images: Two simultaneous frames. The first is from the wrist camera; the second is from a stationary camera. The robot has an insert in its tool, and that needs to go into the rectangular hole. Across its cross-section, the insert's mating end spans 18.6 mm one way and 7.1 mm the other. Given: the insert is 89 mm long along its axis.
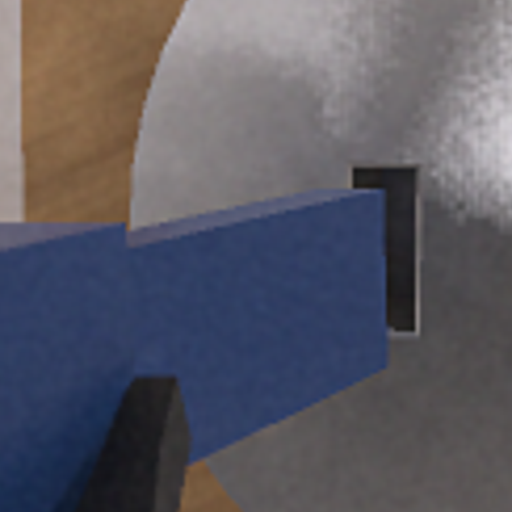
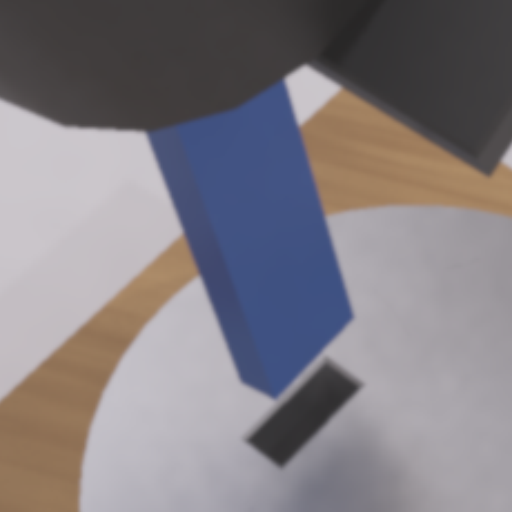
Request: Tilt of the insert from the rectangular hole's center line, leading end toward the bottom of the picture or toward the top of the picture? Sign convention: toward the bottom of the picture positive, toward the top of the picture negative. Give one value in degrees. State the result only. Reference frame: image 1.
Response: 1

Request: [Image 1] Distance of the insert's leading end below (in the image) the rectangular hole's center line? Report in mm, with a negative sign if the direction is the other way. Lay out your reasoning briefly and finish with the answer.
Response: Leading end at (357, 276), rectangular hole at (383, 250)
Gap along the axis ≈ 17.3 mm
Pushed straight in, it lands at (383, 251)
Its miss has a component of 1.0 px toward the bottom of the picture
Scale that way ≈ 8.63 px/mm
Offset = 1.0 / 8.63 = 0.1 mm
=> 0.1

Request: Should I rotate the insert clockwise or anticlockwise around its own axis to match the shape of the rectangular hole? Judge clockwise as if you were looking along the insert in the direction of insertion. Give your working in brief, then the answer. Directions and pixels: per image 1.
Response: Across its leading end, its midline runs from (355, 195) to (360, 357)
Matched to the rectangular hole, that would run from (358, 195) to (357, 357)
So it's rolled about 2° anticlockwise
=> Clockwise

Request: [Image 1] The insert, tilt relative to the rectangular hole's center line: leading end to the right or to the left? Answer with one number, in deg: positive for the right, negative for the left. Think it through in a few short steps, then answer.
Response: Leading end at (357, 276)
50 mm back along its center line: (85, 372)
If it were straight, that would be at (242, 390)
The difference has a component of 162.5 px to the left
At about 12.61 px/mm, that's 162.5 / 12.61 = 12.9 mm
Its rear end leans asin(12.9 / 50) = 15° that way, so its leading end points to the right
=> 15
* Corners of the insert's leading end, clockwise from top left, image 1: (331, 194), (379, 195), (384, 358), (336, 356)
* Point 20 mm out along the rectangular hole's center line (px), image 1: (352, 280)
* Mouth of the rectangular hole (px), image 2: (303, 411)
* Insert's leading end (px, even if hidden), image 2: (299, 353)
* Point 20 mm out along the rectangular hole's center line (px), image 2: (298, 343)
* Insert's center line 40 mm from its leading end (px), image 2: (231, 150)
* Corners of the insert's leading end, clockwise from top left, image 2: (321, 309), (349, 322), (276, 398), (248, 384)
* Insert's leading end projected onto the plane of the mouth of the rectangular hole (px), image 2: (303, 411)

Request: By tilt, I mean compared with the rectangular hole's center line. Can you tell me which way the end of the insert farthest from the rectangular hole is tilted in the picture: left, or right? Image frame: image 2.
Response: Left

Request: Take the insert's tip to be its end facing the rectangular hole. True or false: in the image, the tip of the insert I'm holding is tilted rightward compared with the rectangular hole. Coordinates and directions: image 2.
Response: True
